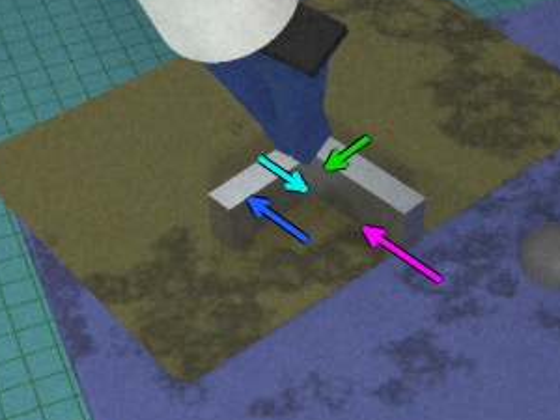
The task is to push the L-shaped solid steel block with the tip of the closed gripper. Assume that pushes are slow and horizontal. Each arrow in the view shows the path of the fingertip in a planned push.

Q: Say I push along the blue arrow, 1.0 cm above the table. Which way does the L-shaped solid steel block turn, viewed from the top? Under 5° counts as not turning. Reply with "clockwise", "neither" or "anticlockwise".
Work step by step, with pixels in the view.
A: The push goes from (305, 239) to (250, 200).
In the view, it goes mostly left.
The center of mass is at (316, 190). Projected to the push's height, it's at (316, 198).
The push's line passes below the center of mass.
Pushing left, below the center of mass, turns it clockwise.
Answer: clockwise
